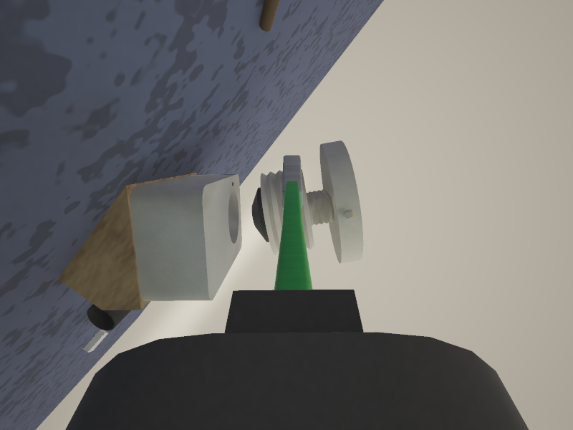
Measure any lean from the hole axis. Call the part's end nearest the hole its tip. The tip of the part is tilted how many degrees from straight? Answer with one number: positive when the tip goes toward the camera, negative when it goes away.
-2°
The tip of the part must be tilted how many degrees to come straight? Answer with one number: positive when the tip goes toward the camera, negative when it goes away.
+2°
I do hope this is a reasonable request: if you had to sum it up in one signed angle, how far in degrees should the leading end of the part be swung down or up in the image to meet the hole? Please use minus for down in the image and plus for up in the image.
+9°
